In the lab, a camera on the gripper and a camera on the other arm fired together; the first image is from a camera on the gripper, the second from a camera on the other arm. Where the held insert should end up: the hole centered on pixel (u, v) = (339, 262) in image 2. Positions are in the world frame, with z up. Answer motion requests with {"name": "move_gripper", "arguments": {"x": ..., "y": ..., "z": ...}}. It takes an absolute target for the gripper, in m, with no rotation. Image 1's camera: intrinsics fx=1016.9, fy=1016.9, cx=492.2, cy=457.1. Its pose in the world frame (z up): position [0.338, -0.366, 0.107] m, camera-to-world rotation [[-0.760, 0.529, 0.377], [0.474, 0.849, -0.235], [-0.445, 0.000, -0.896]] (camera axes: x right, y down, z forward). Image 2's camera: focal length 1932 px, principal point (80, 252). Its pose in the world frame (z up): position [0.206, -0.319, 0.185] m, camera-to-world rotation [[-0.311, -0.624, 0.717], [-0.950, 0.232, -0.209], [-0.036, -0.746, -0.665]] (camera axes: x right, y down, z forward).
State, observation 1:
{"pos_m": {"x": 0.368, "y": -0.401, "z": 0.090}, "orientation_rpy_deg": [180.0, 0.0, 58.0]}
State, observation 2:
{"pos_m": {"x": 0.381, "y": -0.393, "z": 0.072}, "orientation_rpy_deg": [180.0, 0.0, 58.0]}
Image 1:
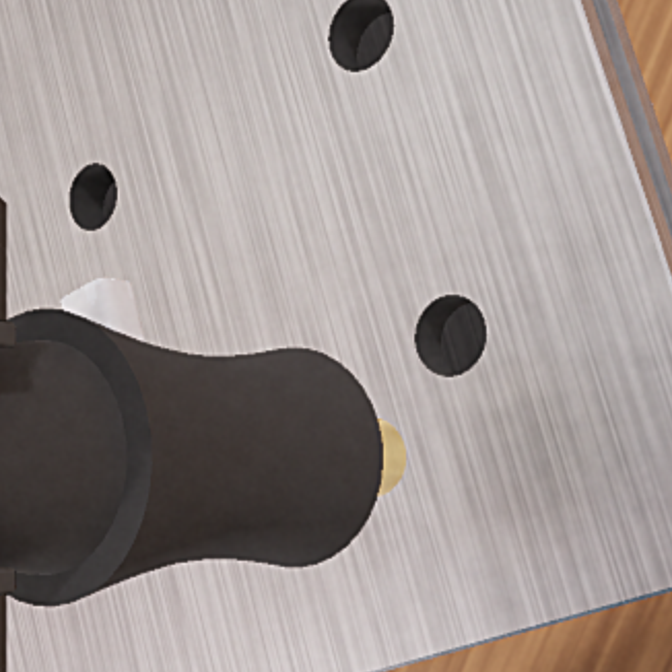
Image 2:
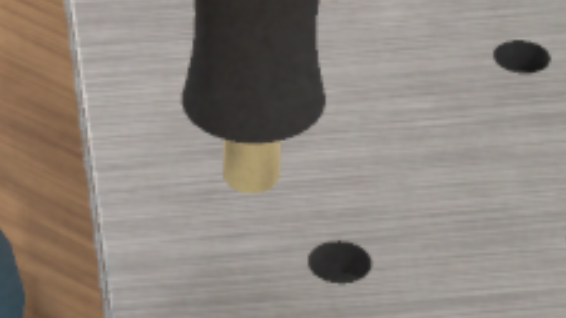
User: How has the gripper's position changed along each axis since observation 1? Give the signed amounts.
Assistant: {"x": 0.013, "y": 0.008, "z": -0.018}
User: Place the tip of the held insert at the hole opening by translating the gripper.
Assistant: {"name": "move_gripper", "arguments": {"x": 0.373, "y": -0.402, "z": 0.061}}
